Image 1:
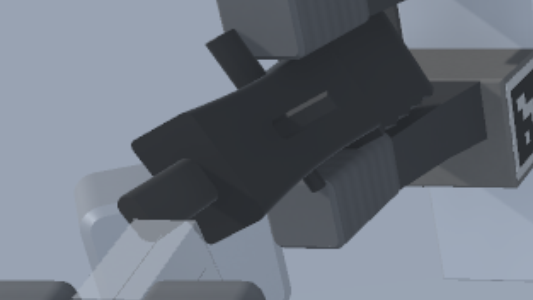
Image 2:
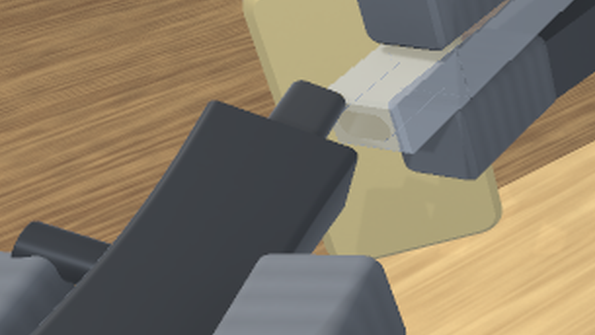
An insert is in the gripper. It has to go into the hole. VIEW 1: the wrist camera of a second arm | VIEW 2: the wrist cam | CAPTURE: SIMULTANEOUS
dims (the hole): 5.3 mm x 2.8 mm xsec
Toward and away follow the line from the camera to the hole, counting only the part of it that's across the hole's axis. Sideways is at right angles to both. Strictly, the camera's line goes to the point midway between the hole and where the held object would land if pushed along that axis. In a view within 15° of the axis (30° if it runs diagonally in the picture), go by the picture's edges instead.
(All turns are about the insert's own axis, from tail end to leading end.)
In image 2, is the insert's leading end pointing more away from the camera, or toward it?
Away

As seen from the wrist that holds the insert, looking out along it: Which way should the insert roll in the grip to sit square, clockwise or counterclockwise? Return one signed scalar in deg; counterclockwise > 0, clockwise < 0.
26
